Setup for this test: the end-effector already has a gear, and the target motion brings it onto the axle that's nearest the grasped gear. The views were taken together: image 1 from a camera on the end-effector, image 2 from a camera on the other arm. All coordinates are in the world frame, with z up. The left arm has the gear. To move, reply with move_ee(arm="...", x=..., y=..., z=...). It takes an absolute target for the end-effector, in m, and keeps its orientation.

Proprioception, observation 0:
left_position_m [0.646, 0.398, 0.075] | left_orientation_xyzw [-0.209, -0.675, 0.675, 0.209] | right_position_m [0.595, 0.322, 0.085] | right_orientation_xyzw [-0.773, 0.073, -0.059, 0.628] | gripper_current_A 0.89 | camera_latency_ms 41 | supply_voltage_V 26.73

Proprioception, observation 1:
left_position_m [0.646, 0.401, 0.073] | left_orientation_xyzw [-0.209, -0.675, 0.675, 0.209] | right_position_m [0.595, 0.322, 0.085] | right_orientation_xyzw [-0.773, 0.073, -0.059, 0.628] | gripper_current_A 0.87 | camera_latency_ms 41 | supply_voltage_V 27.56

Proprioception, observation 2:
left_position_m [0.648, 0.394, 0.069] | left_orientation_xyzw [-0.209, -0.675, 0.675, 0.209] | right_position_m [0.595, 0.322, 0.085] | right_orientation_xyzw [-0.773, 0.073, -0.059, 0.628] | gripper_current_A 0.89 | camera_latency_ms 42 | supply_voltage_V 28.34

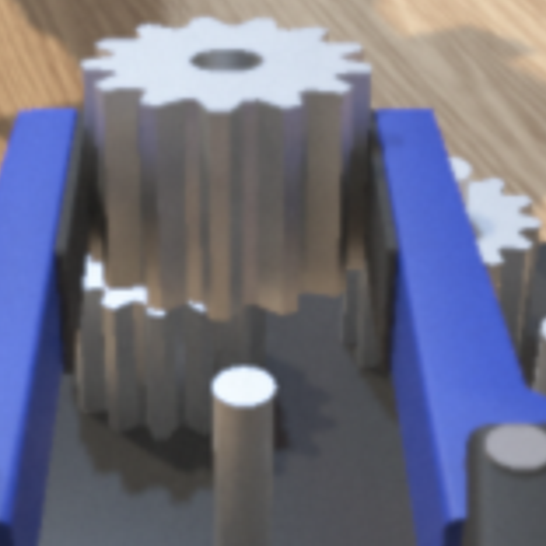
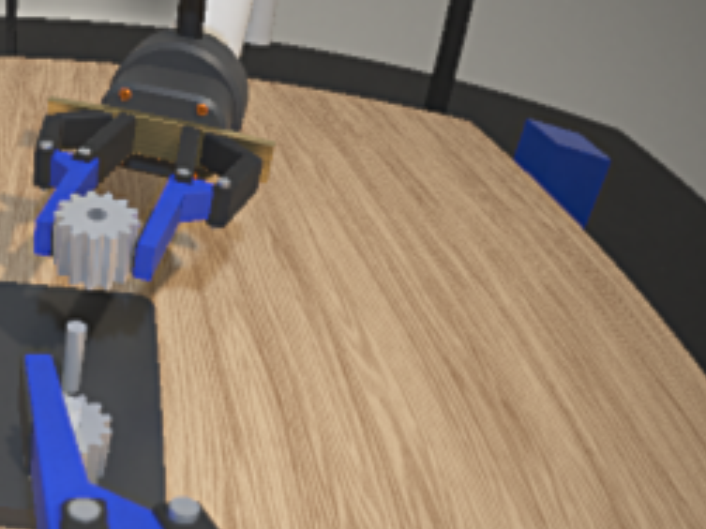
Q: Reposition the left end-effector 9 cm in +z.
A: move_ee(arm="left", x=0.648, y=0.394, z=0.159)

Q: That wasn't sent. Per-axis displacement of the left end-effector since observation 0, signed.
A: [0.002, -0.004, -0.006]
